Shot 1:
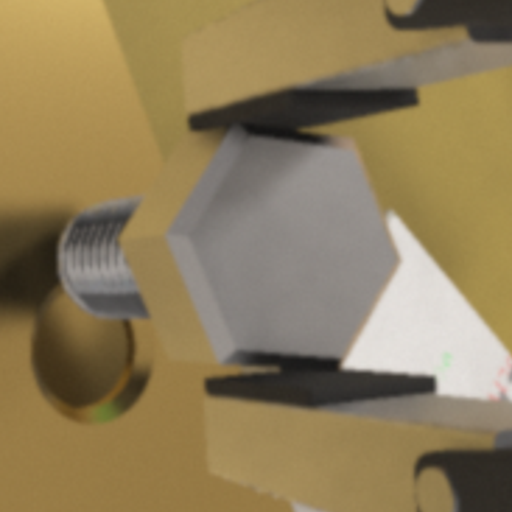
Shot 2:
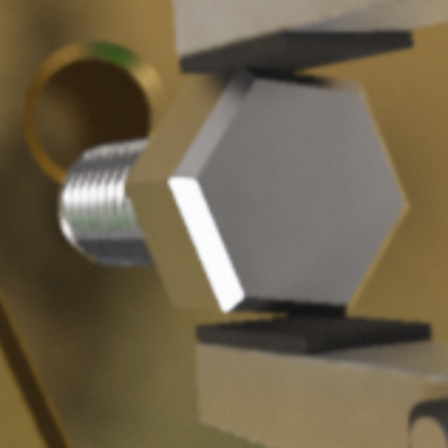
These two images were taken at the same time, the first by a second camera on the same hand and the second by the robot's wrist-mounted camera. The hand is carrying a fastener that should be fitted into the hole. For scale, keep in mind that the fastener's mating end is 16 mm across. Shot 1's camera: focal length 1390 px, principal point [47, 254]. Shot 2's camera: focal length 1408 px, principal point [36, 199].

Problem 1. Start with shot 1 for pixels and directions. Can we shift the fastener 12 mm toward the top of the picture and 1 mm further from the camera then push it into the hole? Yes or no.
No. That move goes the wrong way. Swing the fastener's back end 10.3 degrees further from the camera, pivoting on its tip. Move the fastener 12 mm toward the bottom of the picture and 1 mm further from the camera. Then push it straight in.
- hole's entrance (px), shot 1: [94, 348]
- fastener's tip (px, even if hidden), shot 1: [109, 259]
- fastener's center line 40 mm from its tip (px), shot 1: [267, 249]
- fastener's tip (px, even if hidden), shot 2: [111, 205]
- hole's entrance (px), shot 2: [97, 117]
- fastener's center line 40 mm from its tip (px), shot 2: [272, 194]
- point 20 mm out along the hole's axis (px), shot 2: [138, 103]
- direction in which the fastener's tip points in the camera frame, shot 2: [-0.38, 0.03, 0.93]
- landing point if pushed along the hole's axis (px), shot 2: [102, 205]
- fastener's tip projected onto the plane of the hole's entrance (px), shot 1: [90, 261]
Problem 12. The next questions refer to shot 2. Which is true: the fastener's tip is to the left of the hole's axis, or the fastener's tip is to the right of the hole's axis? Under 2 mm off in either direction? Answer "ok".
ok
